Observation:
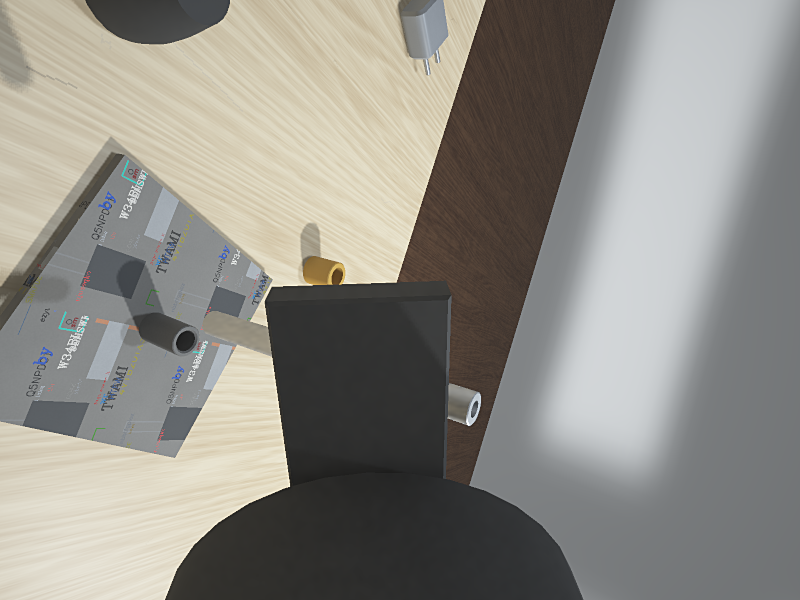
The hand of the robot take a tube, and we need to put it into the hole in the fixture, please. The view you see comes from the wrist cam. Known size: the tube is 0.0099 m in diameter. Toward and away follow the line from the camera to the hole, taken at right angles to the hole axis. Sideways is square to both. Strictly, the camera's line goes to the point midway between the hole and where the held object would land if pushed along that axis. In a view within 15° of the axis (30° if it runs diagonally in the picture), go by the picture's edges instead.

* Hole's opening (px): (186, 341)
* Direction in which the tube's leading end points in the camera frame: [-0.85, -0.20, 0.49]
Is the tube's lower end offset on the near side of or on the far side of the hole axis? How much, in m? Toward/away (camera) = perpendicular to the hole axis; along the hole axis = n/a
Near side, 0.028 m
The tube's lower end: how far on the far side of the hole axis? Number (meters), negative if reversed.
-0.028
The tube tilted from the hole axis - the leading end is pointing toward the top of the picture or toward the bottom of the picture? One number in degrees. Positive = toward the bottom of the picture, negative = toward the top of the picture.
+2
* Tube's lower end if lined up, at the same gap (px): (244, 366)
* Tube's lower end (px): (213, 322)
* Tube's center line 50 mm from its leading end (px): (308, 354)
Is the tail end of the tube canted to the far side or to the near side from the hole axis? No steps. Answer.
Near side
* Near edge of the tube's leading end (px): (203, 318)
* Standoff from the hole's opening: 0.039 m
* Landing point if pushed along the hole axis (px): (151, 299)
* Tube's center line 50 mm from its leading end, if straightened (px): (310, 360)
